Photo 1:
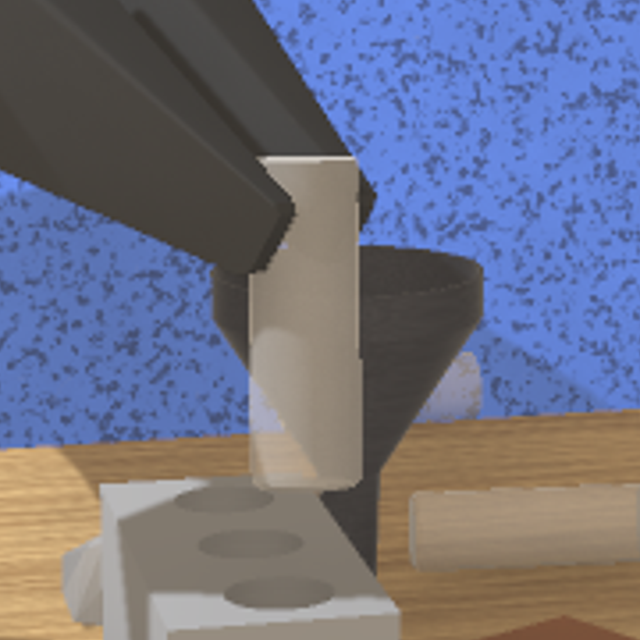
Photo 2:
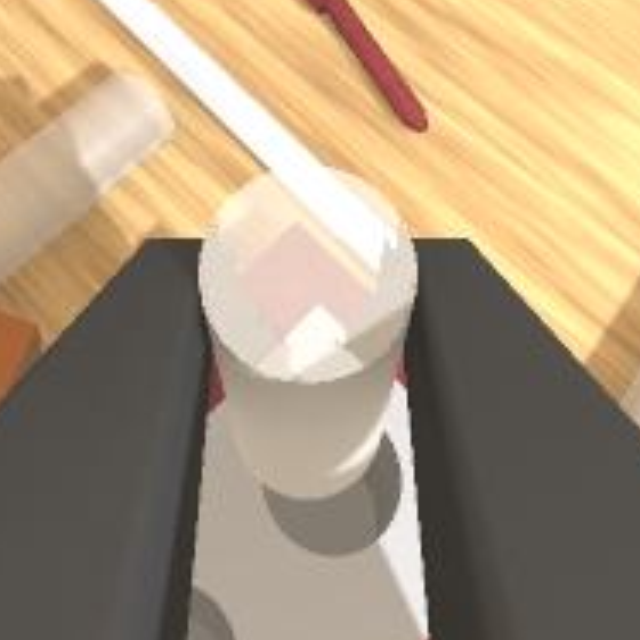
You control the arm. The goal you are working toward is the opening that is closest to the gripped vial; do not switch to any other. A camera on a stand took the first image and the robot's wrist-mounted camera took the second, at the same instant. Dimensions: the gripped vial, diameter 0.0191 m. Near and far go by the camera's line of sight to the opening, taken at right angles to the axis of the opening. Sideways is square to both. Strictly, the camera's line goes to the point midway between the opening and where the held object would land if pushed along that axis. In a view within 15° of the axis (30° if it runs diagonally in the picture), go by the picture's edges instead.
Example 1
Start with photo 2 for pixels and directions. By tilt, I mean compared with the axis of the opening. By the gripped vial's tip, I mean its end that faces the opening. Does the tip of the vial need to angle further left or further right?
Further left
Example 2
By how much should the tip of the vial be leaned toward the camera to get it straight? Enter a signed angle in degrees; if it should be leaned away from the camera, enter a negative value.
6°
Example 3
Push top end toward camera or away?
away
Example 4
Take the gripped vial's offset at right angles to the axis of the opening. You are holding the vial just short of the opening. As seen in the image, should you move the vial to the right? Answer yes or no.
Yes
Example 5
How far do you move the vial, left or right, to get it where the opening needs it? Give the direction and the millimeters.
5.5 mm right
